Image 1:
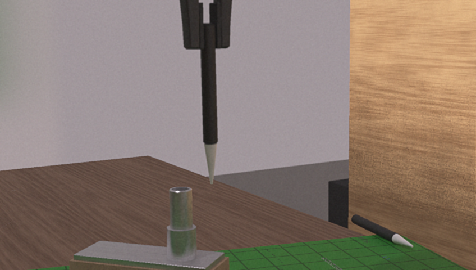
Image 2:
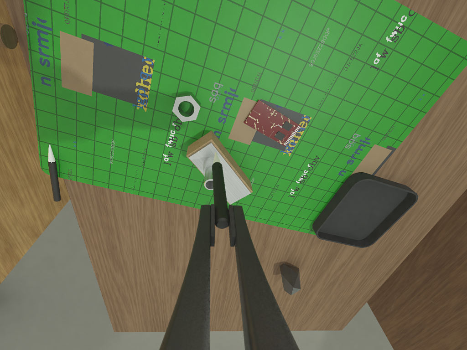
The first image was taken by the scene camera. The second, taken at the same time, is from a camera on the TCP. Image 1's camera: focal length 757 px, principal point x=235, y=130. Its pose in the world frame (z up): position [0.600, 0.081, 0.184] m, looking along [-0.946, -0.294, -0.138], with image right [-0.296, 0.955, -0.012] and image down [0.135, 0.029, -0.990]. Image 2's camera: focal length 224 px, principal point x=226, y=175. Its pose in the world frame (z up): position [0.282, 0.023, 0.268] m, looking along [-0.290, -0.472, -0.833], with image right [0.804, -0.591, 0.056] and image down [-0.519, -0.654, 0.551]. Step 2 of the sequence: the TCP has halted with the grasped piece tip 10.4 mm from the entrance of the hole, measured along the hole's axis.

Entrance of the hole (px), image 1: x=180, y=188
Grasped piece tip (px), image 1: x=211, y=183
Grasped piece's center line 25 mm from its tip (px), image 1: x=210, y=137
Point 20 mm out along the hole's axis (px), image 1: x=179, y=154
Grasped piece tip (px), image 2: x=215, y=153
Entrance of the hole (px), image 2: x=210, y=184
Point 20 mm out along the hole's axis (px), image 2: x=210, y=197
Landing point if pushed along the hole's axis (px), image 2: x=215, y=147
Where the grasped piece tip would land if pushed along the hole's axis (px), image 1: x=212, y=203
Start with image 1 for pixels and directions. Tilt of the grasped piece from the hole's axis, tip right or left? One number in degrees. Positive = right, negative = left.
1
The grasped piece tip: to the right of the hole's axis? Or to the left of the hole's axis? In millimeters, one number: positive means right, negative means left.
17
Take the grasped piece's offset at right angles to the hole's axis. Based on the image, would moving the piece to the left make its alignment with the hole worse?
No
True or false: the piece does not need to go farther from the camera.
False
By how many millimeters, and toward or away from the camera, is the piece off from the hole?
37 mm toward the camera.
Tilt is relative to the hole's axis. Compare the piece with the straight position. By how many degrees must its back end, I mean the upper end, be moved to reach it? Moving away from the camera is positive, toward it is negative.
+2°
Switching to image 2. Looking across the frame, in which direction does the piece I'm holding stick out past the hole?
To the right.
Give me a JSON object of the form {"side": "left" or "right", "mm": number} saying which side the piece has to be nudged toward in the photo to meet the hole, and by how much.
{"side": "left", "mm": 5}
